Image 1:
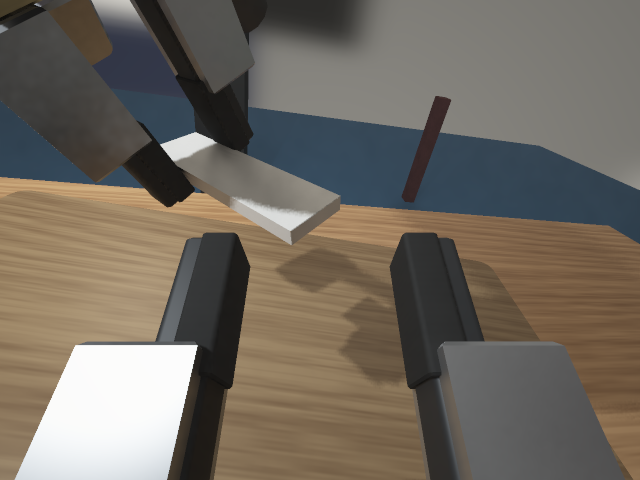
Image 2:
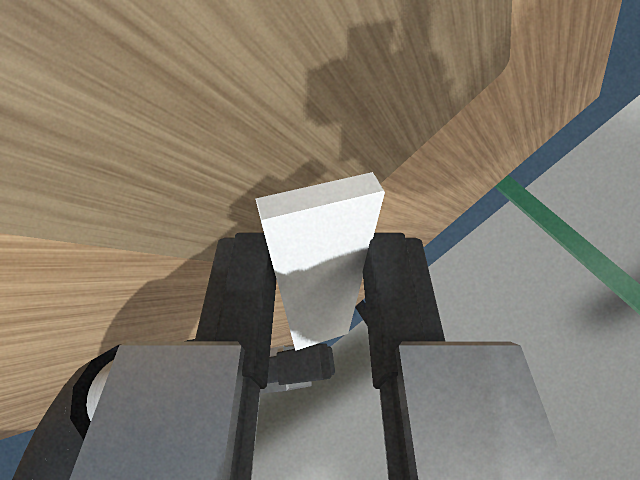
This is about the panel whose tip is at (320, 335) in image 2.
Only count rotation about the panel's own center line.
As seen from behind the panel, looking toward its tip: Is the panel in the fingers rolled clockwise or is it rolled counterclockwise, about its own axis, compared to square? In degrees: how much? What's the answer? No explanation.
Counterclockwise, 17°
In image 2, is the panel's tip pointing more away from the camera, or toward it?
Away
